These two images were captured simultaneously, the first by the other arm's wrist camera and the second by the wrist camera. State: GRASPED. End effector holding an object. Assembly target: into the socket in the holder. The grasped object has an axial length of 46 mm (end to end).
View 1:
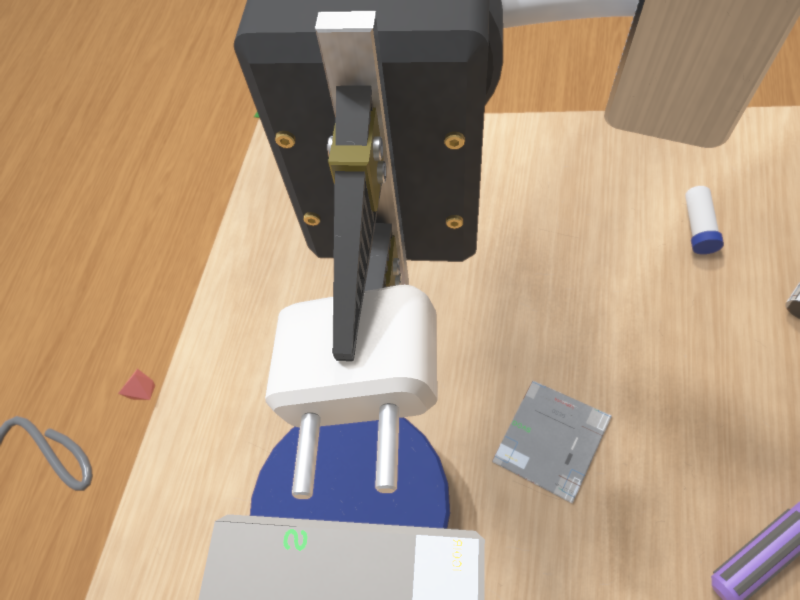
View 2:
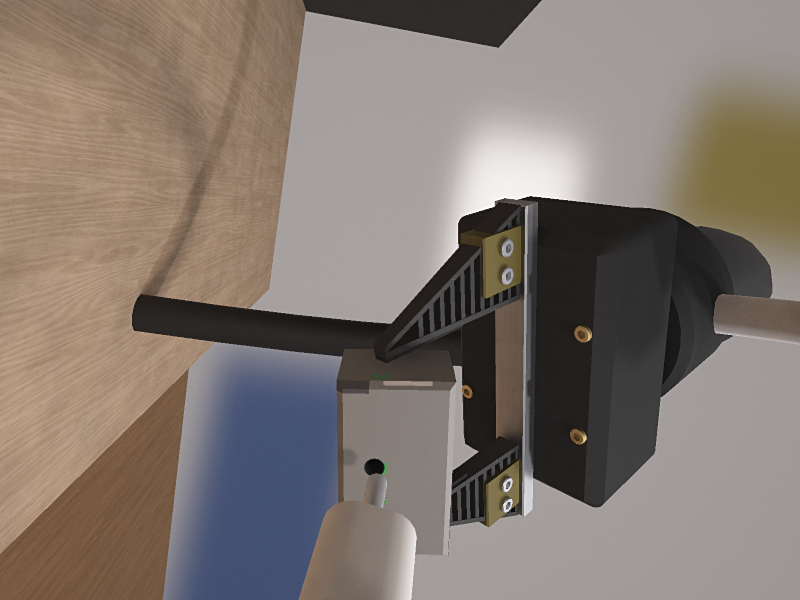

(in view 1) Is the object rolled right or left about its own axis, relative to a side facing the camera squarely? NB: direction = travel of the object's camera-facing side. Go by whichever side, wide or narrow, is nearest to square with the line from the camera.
left
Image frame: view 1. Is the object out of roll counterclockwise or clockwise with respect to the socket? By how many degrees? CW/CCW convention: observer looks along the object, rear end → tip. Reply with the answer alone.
clockwise, 15°
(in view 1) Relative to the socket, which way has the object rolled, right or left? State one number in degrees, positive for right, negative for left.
-15
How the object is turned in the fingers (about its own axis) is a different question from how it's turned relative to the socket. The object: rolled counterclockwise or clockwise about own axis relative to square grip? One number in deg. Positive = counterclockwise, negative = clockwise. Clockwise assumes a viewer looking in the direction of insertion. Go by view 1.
-15
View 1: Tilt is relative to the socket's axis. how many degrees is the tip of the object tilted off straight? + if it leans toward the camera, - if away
+5°
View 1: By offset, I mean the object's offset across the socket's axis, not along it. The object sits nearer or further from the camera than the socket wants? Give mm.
Further, 1 mm.
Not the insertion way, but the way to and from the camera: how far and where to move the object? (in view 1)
1 mm closer to the camera
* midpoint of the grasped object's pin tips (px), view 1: (343, 493)
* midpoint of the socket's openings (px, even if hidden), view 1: (324, 534)
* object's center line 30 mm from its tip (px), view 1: (353, 364)
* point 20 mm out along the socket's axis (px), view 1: (336, 435)
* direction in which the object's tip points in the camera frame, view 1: [-0.03, 0.83, -0.55]
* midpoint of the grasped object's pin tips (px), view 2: (366, 514)
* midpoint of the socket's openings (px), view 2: (374, 502)
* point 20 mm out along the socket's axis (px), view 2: (370, 560)
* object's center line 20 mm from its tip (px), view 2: (352, 582)
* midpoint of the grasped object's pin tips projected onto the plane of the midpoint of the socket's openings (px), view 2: (368, 493)
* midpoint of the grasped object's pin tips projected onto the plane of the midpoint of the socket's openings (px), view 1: (338, 536)
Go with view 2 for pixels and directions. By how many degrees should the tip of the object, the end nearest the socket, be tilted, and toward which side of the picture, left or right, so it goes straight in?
4° to the left
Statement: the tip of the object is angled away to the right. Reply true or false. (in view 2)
true
